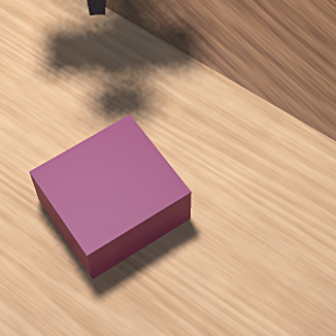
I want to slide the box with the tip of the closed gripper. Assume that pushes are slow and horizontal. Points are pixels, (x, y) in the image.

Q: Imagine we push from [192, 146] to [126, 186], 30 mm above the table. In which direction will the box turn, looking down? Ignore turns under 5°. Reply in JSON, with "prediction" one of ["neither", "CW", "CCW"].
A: {"prediction": "neither"}
